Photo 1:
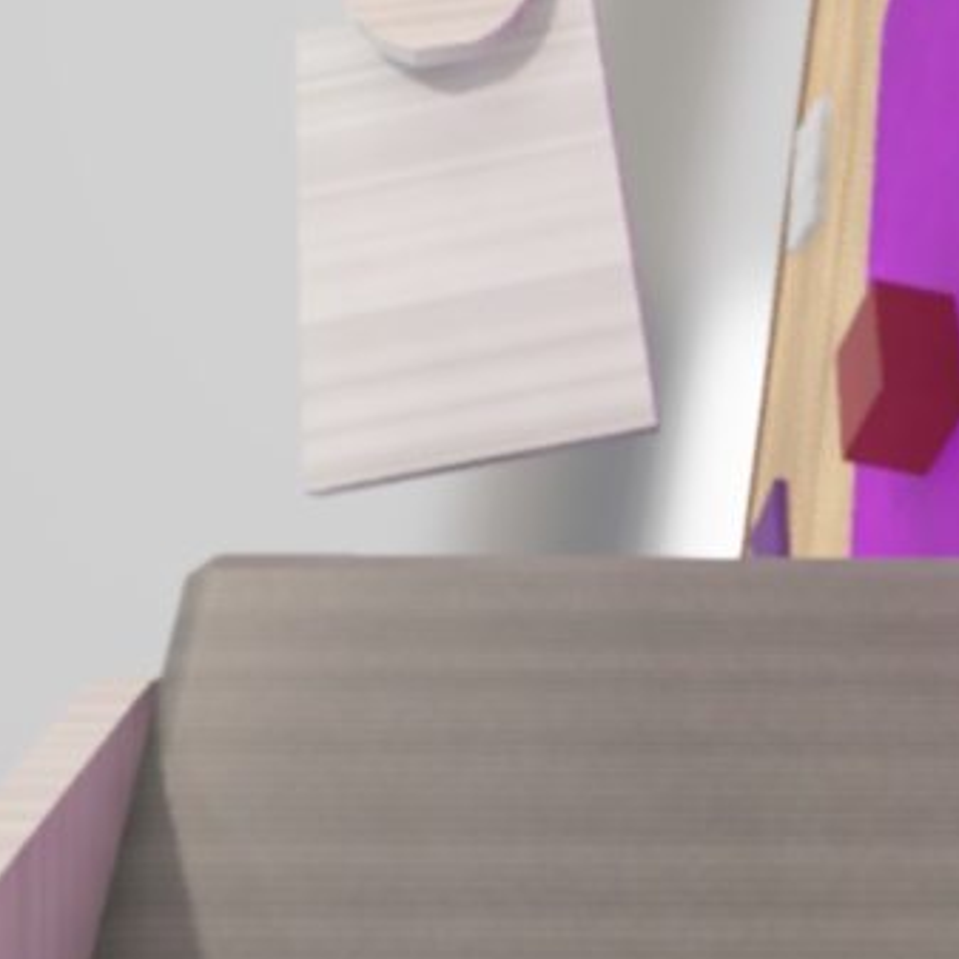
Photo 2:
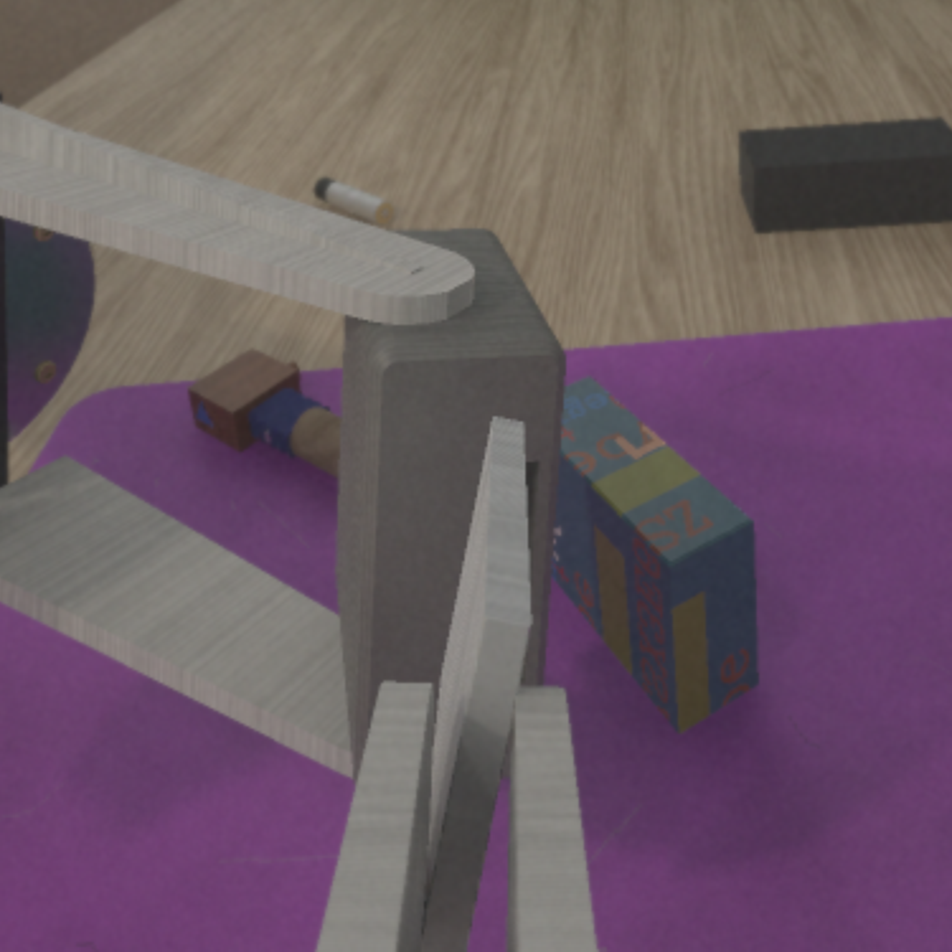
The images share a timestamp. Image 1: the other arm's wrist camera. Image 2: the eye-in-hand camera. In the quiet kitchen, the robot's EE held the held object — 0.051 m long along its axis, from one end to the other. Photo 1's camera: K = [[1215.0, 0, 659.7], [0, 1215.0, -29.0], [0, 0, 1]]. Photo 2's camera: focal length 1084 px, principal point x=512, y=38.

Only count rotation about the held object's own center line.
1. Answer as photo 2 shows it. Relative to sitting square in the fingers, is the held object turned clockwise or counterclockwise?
Clockwise
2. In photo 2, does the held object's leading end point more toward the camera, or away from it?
Away
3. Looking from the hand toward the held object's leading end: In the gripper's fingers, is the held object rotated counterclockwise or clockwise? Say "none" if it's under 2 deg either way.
Clockwise
